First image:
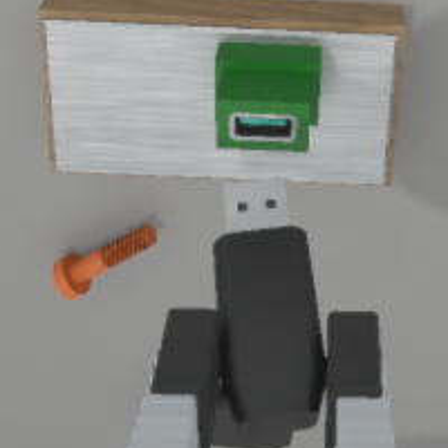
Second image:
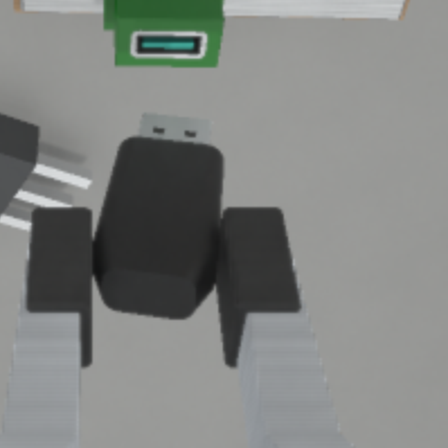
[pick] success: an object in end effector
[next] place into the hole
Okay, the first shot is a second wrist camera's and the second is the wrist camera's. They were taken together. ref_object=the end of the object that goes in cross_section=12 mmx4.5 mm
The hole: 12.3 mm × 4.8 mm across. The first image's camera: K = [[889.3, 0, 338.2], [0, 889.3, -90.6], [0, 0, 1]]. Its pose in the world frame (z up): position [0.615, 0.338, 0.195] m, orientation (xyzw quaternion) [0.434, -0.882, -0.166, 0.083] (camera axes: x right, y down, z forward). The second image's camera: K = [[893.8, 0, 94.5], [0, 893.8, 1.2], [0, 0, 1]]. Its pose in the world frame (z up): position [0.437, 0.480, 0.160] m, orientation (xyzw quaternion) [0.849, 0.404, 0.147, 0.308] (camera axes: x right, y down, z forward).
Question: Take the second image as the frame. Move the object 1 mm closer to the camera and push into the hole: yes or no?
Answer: No. Swing the object's rear end 7.6° right and 18.6° farther from the camera, pivoting on its leading end. Then make that move, and guide it straight in.

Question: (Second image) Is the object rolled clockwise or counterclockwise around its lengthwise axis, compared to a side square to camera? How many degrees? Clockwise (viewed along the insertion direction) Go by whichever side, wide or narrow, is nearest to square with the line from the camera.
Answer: Counterclockwise, 4.9°
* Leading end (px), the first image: (254,186)
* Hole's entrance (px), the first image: (262,127)
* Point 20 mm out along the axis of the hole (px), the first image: (255,188)
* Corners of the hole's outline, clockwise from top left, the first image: (234,116), (292,119), (291,138), (233,135)
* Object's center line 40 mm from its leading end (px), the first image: (277,404)
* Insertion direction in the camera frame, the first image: [0.00, -0.37, 0.93]
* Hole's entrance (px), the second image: (168,44)
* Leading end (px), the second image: (176,127)
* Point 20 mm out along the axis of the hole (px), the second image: (176,123)
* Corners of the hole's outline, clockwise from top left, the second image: (136,34), (202,35), (199,54), (135,53)
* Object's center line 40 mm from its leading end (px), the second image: (150,278)
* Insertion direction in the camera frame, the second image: [0.00, -0.64, 0.77]
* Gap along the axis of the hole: 20 mm
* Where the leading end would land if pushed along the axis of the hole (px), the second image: (169,47)
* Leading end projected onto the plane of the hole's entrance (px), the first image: (262,124)

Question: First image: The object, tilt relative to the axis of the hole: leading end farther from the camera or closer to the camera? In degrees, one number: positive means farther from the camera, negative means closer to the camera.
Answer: -16.4

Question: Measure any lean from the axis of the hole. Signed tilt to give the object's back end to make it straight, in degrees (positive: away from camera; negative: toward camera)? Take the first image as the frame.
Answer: -16.4°
